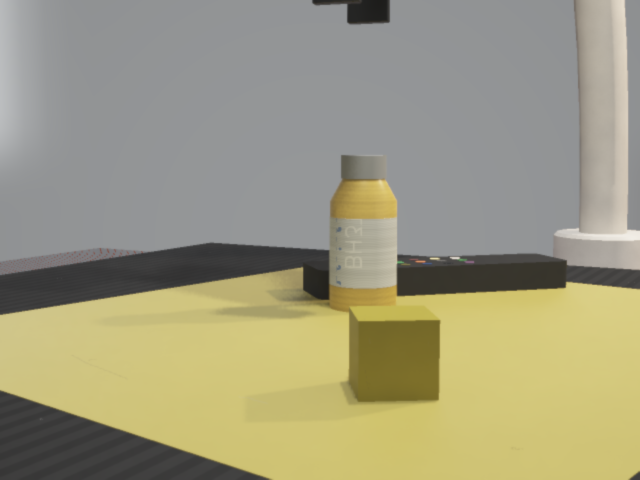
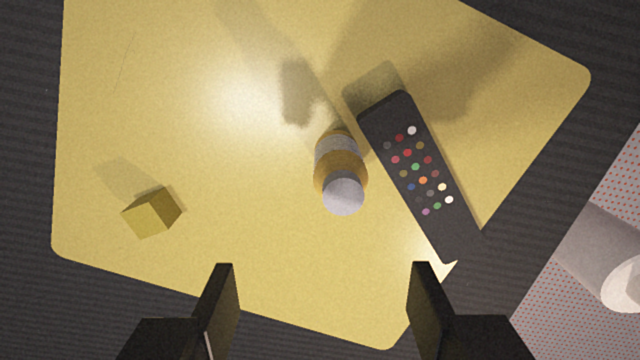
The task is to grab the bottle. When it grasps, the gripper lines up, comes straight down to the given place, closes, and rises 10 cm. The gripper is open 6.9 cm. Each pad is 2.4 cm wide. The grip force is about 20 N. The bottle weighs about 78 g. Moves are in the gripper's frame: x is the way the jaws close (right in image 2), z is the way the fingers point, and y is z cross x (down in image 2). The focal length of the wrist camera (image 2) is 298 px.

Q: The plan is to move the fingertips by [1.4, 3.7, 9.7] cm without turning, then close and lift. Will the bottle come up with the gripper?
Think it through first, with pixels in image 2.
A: Open fingertips: [294, 229] and [386, 228]
Their height above the table: 8.1 cm
Way in: clear.
Between the pads: nothing. They close 0.8 cm to the side of it.
Answer: No

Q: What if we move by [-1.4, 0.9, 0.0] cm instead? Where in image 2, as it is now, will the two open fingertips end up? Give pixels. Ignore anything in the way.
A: [207, 304] and [373, 302]

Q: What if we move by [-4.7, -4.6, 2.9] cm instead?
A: [132, 158] and [292, 156]

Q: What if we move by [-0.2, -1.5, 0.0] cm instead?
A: [227, 257] and [407, 255]
